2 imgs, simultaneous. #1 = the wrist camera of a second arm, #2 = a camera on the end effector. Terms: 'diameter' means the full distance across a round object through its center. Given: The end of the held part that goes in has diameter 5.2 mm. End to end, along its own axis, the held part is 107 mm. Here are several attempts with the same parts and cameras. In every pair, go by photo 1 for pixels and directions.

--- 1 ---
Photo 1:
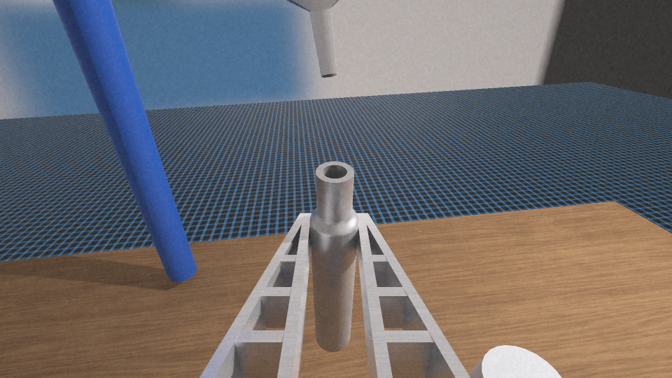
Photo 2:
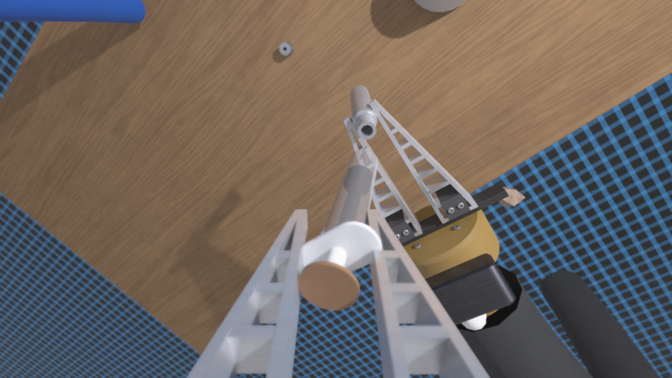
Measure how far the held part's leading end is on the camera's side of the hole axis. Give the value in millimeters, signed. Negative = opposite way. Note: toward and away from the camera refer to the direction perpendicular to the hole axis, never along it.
-1
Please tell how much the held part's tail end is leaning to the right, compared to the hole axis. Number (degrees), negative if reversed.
-8
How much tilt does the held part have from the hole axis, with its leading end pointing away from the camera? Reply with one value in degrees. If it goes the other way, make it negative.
-6
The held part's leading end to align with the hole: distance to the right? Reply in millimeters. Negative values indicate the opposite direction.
2
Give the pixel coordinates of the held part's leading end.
(329, 75)
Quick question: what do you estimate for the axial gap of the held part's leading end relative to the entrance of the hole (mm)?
30 mm

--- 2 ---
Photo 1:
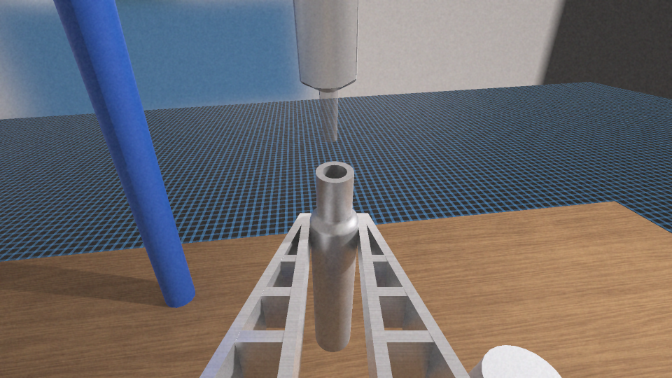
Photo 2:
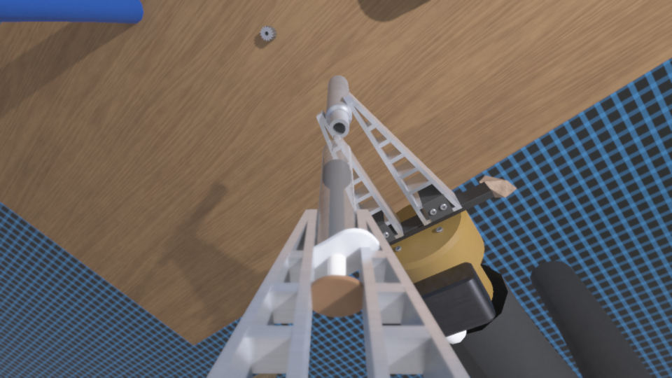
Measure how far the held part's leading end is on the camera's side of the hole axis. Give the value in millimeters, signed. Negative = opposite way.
0
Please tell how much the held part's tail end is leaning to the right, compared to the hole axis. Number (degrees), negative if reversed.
-2
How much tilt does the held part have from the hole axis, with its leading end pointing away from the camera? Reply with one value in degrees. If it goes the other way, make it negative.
2
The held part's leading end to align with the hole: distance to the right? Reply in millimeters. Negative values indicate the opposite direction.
2
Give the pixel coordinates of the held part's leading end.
(330, 138)
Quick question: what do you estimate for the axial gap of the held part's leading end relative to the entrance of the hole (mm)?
12 mm

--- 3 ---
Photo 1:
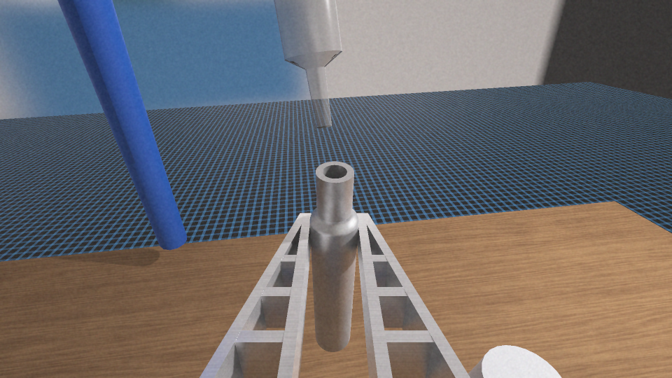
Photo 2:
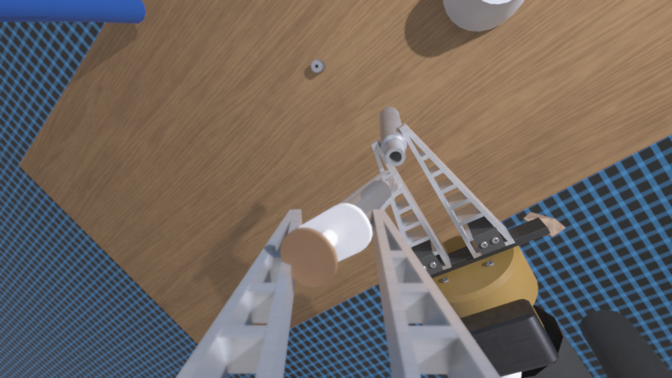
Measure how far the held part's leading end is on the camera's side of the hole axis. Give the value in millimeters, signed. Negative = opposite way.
4
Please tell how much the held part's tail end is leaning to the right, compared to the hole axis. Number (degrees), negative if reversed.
-9
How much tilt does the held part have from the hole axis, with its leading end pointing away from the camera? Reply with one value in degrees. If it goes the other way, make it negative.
-19
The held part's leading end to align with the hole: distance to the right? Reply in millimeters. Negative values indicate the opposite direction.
3
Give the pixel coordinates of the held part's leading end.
(324, 126)
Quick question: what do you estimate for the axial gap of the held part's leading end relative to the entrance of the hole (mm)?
18 mm

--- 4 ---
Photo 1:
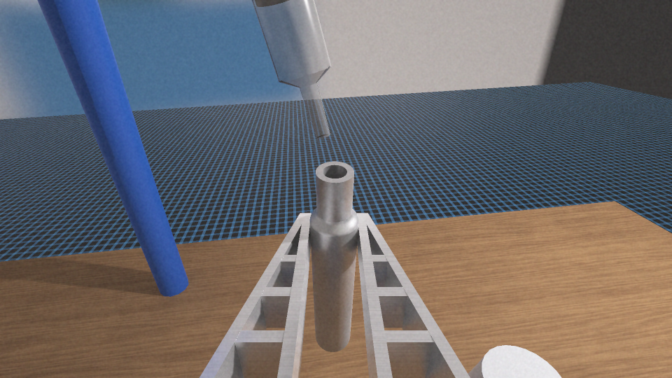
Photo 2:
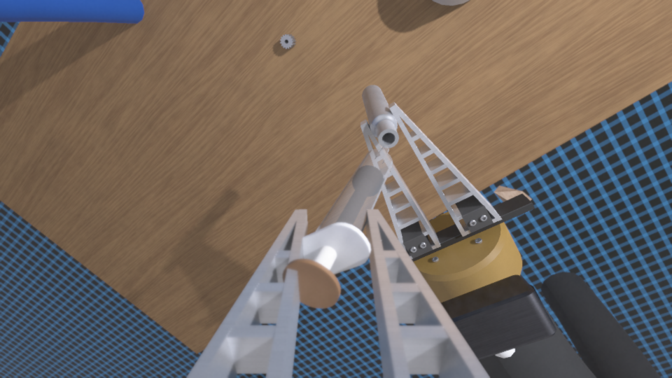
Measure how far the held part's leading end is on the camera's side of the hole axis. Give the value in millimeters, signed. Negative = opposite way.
-1
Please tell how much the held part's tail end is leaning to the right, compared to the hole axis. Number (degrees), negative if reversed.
-16
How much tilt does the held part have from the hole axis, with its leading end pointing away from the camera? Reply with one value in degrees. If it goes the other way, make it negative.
-12
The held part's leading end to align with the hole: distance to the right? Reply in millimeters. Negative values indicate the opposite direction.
4
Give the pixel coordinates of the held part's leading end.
(323, 136)
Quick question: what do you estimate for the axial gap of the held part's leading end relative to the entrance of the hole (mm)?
12 mm

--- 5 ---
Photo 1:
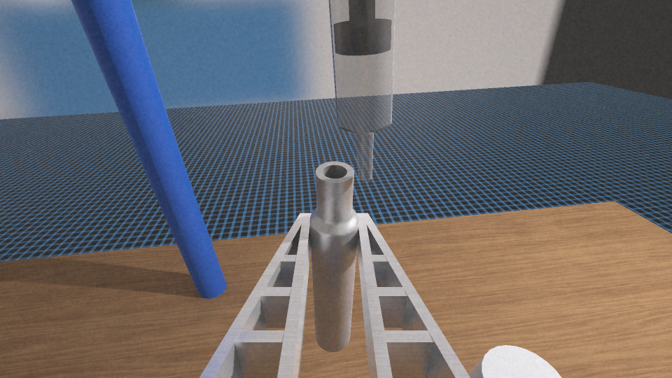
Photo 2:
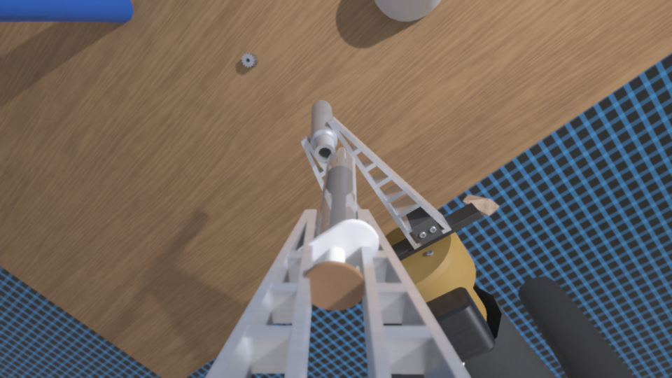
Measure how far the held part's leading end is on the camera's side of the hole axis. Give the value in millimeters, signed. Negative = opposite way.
3
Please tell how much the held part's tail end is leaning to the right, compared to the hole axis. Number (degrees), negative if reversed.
-5
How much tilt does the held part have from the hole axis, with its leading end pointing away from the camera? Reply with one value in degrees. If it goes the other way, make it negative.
-3
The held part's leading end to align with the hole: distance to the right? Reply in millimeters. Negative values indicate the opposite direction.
-10
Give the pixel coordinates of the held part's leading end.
(365, 177)
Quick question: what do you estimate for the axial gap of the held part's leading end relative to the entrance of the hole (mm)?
0 mm
